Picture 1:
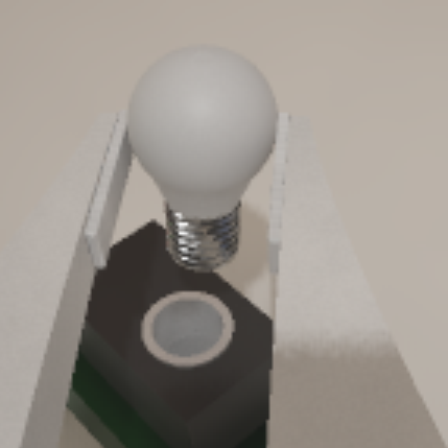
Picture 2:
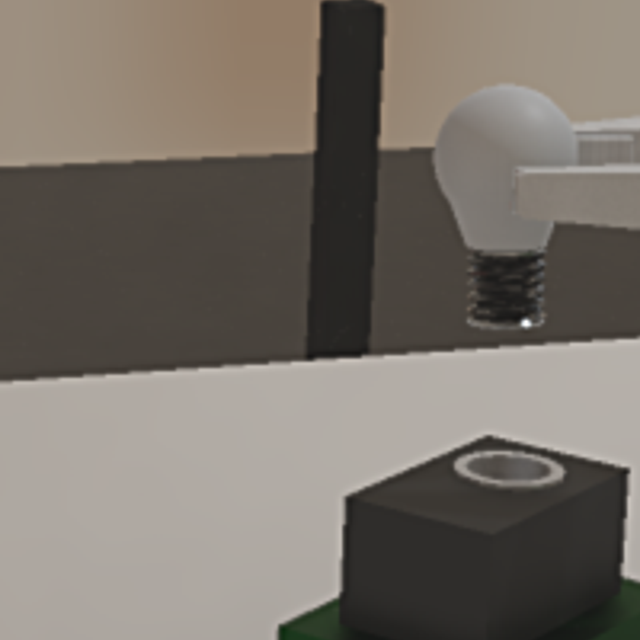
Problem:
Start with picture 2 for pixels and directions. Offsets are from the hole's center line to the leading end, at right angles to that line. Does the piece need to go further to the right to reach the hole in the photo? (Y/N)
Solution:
Y

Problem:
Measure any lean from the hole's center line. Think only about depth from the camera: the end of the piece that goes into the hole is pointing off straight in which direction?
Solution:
Toward the camera

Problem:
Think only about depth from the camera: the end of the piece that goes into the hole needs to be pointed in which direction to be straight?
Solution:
Away from the camera

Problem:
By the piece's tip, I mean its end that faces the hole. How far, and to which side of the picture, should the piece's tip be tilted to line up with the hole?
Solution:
3° to the left

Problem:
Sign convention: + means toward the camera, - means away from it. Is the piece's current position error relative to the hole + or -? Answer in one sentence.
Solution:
The error is -.

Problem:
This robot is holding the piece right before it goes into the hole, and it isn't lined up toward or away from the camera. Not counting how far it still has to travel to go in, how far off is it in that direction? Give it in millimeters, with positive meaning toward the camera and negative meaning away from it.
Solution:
-6 mm

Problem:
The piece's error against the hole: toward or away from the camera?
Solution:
Away
